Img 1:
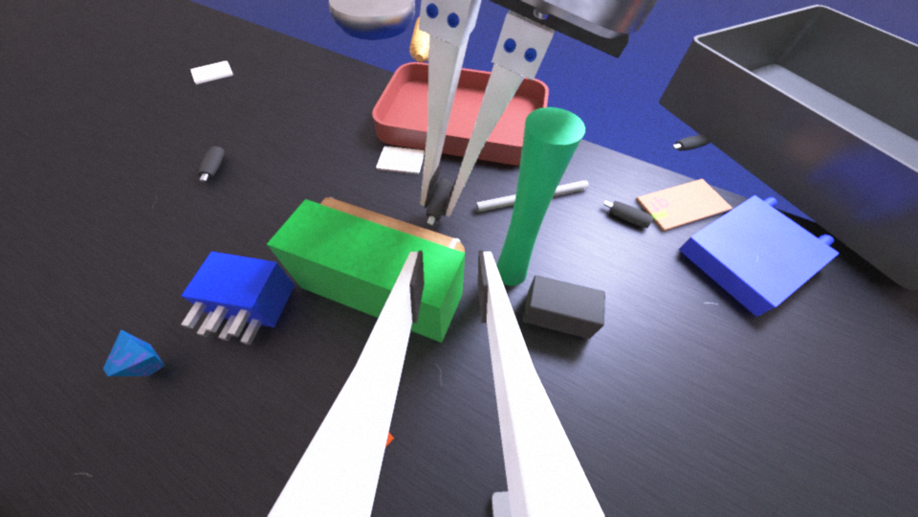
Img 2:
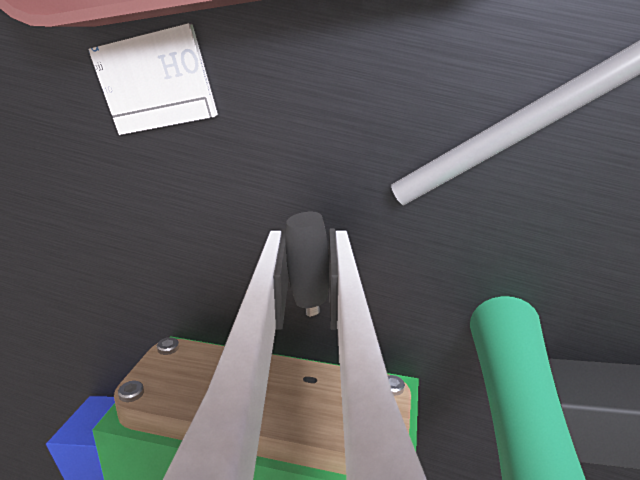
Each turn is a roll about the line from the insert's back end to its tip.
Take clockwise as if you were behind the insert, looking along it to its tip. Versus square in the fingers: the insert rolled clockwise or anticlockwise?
anticlockwise
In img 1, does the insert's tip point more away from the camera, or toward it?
toward
